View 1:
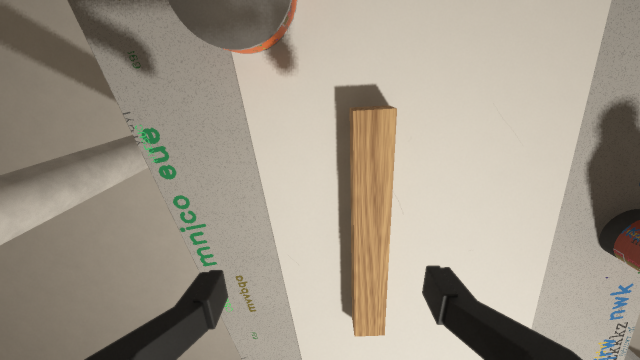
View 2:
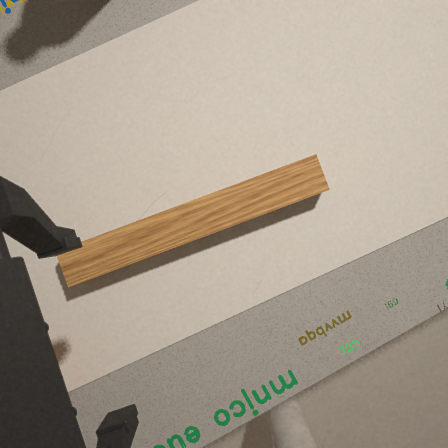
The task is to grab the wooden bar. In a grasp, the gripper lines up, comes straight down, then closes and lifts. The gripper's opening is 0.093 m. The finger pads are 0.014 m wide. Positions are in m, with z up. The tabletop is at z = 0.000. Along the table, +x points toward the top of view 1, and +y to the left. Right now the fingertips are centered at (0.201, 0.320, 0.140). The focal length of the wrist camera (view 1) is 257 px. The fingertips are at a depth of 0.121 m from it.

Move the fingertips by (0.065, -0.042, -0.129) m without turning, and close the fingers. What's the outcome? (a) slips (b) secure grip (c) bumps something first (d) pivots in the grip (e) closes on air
b
